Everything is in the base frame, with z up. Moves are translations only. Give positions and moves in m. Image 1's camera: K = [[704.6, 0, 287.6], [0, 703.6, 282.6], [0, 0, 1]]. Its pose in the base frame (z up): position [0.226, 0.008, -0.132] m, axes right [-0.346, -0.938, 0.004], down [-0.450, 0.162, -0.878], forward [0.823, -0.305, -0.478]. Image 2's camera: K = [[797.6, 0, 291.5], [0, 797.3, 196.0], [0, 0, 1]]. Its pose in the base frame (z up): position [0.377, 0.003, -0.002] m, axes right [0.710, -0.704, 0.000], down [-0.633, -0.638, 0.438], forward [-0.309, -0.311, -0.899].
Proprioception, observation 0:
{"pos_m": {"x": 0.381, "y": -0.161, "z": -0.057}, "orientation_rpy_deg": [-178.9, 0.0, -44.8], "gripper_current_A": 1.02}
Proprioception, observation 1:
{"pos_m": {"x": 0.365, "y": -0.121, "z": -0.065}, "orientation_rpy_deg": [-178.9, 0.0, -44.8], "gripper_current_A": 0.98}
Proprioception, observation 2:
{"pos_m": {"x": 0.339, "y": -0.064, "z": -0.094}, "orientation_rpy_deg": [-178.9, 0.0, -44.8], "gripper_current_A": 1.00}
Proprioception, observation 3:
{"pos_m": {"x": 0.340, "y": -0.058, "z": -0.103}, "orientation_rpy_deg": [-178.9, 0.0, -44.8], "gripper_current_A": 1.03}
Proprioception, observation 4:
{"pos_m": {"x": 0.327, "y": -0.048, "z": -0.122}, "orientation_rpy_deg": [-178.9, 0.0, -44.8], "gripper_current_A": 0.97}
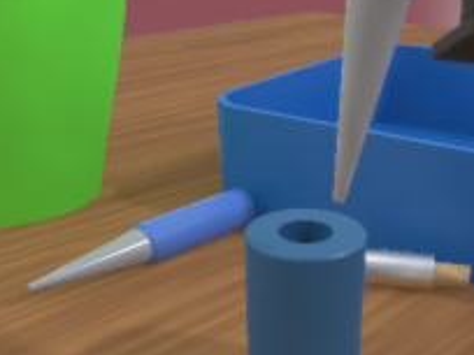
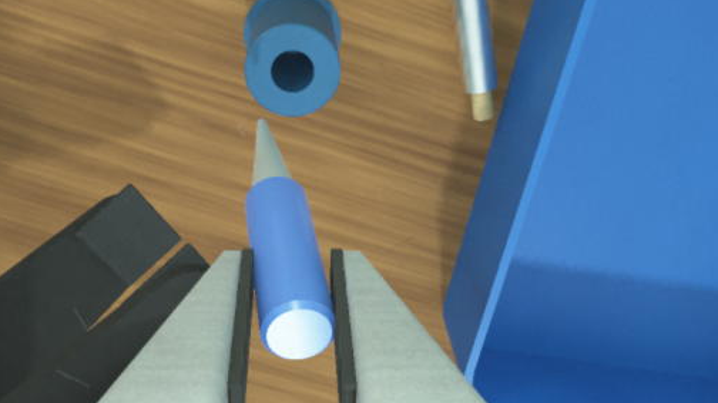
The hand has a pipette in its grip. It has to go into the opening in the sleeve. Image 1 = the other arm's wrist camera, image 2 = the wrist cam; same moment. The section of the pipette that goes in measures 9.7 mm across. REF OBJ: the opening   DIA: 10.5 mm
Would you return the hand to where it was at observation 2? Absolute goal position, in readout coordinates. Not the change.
{"x": 0.339, "y": -0.064, "z": -0.094}
